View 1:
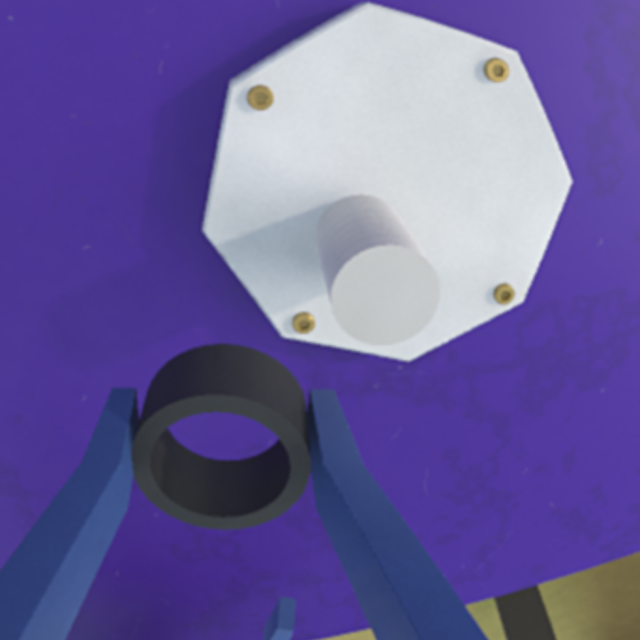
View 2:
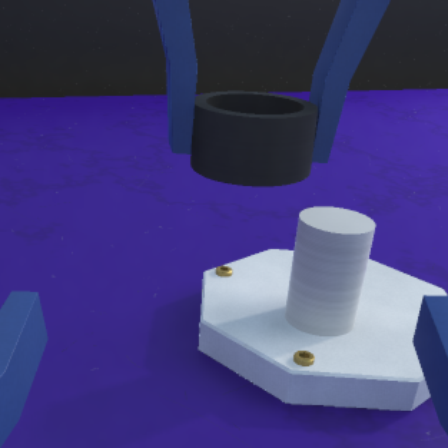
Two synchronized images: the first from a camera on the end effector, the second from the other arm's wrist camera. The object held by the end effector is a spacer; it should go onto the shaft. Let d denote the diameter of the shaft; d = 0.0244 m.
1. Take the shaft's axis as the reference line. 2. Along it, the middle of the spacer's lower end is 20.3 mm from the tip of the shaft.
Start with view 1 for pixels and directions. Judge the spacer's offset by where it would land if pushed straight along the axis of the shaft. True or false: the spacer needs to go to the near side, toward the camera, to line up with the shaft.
True
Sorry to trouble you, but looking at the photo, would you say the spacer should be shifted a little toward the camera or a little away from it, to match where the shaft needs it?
toward
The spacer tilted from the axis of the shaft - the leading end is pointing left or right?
right
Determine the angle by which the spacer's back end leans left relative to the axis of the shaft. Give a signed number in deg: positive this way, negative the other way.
+2
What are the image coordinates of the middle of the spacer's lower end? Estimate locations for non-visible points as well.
(225, 412)
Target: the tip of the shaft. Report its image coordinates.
(386, 297)
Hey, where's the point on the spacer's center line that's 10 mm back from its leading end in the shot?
(222, 444)
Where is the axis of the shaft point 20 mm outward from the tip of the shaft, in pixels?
(406, 344)
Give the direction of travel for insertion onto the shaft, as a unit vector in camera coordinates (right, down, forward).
[0.02, -0.63, 0.78]
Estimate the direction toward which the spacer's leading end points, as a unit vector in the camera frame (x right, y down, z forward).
[0.06, -0.63, 0.77]
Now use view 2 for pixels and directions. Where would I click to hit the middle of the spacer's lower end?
(250, 168)
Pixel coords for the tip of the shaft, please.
(337, 219)
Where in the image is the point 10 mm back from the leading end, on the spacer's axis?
(253, 130)
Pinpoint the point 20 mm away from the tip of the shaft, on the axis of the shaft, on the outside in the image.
(348, 156)
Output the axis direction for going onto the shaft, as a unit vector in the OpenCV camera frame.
[-0.09, 0.86, 0.51]
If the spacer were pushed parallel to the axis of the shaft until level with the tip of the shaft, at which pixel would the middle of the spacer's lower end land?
(243, 238)
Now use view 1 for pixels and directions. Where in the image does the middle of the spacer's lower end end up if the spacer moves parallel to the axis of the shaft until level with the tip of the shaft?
(227, 358)
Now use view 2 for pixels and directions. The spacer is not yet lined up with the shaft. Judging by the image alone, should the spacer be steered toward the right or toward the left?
Toward the right
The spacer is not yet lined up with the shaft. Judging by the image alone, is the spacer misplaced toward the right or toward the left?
Toward the left
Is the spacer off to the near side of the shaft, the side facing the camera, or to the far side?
near
